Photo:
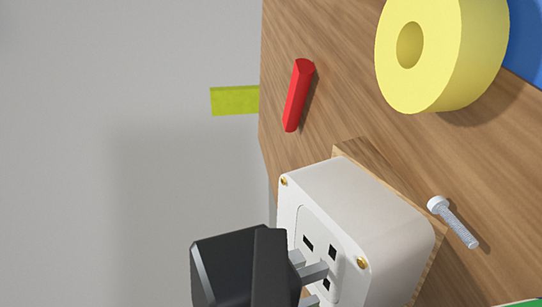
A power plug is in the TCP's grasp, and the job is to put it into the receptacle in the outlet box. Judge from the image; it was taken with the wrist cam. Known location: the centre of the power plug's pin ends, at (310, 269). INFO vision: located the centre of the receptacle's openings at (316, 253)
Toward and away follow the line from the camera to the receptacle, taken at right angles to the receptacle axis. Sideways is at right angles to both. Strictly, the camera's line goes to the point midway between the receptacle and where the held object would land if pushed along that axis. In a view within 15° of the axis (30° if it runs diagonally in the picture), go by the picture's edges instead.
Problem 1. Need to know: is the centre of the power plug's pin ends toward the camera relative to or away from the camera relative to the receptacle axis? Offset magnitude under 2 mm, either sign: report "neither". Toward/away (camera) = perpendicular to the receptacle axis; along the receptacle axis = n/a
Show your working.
Leading end at (310, 269), receptacle at (316, 253)
Gap along the axis ≈ 7.9 mm
Pushed straight in, it lands at (324, 262)
Its miss has a component of 3.0 px toward the camera
Scale that way ≈ 0.95 px/mm
Offset = 3.0 / 0.95 = 3.2 mm
So: toward

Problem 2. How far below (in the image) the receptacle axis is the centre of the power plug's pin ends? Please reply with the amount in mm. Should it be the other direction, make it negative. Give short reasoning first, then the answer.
Leading end at (310, 269), receptacle at (316, 253)
Gap along the axis ≈ 7.9 mm
Pushed straight in, it lands at (324, 262)
Its miss has a component of 10.7 px down in the image
Scale that way ≈ 2.24 px/mm
Offset = 10.7 / 2.24 = 4.8 mm
So: 4.8

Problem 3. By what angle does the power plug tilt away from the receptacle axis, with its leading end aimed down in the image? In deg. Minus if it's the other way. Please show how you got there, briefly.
Leading end at (310, 269)
30 mm back along its center line: (249, 289)
If it were straight, that would be at (251, 297)
The difference has a component of 8.2 px up in the image
At about 2.55 px/mm, that's 8.2 / 2.55 = 3.2 mm
Its rear end leans asin(3.2 / 30) = 6° that way, so its leading end points down in the image
So: 6

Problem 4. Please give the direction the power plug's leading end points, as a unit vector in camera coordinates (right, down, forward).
[0.90, -0.14, 0.41]

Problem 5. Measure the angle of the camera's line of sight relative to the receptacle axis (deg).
63°

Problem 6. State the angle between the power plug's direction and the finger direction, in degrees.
65°

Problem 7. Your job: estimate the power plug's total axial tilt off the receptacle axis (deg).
6°
